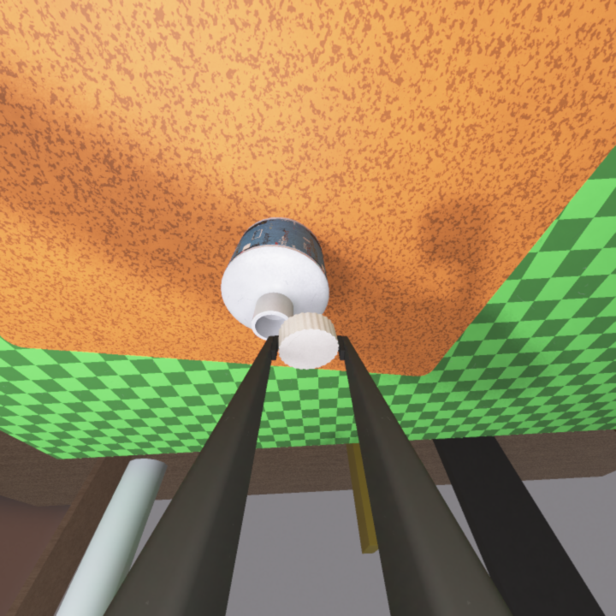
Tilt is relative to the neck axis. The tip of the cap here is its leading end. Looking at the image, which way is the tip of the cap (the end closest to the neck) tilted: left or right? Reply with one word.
left
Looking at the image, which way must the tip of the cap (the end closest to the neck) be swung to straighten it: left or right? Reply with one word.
right
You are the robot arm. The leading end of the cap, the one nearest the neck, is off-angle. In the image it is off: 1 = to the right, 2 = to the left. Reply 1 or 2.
2
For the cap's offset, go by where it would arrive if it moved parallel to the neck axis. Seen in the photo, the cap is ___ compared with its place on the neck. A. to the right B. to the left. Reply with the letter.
A
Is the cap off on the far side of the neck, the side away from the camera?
No
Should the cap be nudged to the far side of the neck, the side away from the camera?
Yes
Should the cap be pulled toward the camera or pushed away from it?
pushed
